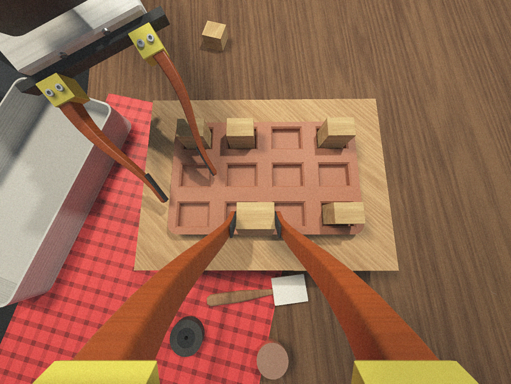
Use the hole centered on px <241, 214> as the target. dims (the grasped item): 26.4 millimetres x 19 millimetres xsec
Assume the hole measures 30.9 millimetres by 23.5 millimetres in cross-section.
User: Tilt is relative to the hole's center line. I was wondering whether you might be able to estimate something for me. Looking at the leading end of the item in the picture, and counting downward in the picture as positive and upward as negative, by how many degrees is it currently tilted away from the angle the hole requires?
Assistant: +12°
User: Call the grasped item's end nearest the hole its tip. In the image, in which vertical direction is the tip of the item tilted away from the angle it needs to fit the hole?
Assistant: Down
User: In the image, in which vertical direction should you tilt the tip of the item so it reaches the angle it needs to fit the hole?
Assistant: Up
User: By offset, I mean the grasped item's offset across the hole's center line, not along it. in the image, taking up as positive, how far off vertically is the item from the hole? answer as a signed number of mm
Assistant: -9.6 mm
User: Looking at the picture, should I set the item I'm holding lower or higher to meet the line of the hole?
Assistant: higher
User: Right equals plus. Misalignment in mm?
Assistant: 14.9 mm
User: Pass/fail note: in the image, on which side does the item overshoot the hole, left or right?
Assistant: Right
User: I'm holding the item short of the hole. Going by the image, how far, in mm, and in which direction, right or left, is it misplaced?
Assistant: 14.9 mm, right
